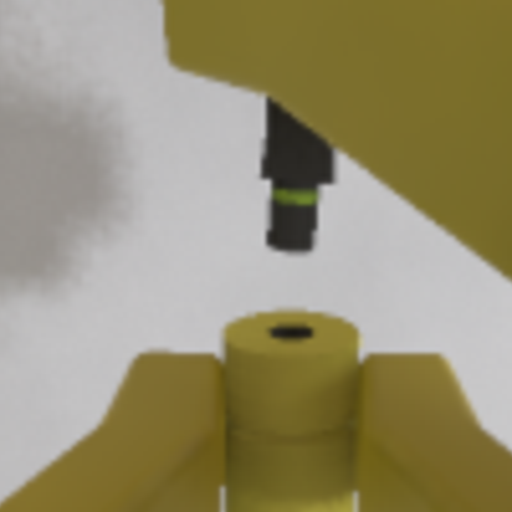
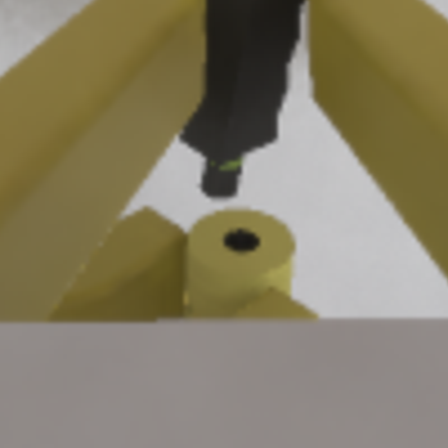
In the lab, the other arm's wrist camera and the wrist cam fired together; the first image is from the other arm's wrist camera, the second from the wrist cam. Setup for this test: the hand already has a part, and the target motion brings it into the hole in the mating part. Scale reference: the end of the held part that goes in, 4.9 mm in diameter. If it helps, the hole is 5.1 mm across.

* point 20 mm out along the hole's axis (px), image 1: (292,148)

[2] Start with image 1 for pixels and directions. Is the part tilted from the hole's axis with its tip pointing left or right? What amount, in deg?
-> left, 4°
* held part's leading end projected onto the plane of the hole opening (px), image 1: (289,349)
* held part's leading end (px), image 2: (218,189)
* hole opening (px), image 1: (291,332)
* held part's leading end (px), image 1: (290,247)
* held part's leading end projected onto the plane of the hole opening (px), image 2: (214,257)

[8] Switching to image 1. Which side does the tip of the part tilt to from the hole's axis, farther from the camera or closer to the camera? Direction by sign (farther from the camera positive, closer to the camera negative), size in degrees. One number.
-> -5
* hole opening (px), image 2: (241,240)
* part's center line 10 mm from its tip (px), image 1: (298,149)

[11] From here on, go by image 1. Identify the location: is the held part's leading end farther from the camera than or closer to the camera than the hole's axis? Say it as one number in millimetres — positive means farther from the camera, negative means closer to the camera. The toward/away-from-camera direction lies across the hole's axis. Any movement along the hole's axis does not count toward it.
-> -5

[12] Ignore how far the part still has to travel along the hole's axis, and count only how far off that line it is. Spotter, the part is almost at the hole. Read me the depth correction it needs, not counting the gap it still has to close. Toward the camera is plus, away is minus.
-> -5 mm
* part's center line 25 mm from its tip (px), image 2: (252,21)
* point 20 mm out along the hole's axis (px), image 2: (250,115)

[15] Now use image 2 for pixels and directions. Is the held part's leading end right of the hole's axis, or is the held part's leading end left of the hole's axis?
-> left

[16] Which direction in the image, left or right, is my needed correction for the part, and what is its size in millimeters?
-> Right, 4 mm

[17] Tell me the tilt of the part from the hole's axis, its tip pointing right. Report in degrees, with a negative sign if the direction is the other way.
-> -6

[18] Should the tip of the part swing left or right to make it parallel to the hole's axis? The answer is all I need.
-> right
